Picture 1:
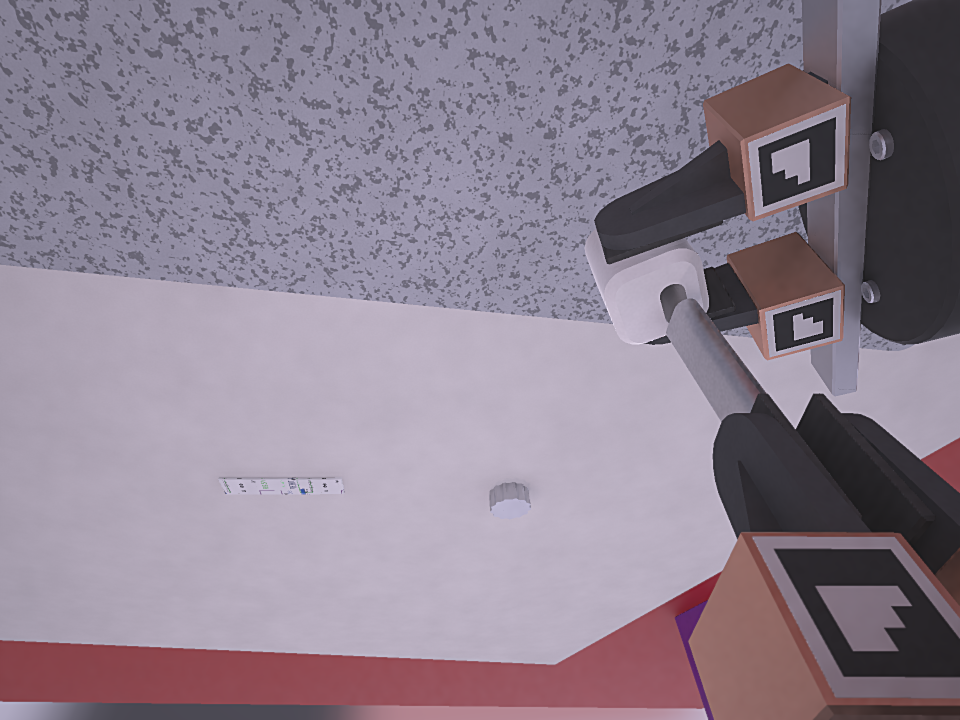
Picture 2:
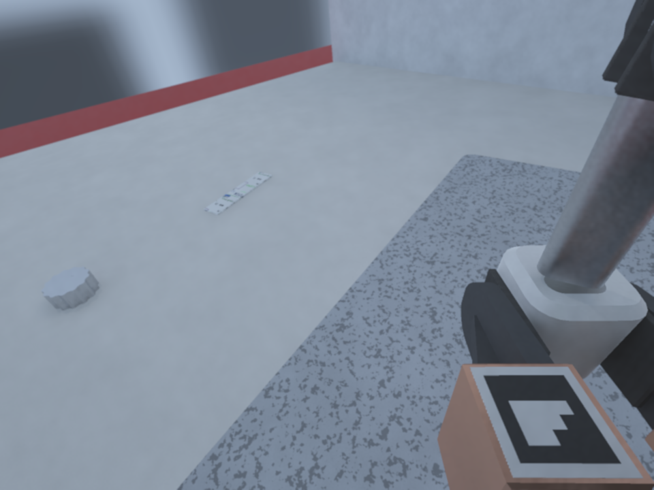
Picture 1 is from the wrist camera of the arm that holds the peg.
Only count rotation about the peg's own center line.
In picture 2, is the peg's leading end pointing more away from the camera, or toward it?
away
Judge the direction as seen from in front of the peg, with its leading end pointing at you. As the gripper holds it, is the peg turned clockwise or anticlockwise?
anticlockwise
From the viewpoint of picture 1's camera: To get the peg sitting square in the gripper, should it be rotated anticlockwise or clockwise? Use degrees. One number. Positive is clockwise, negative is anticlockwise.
-2
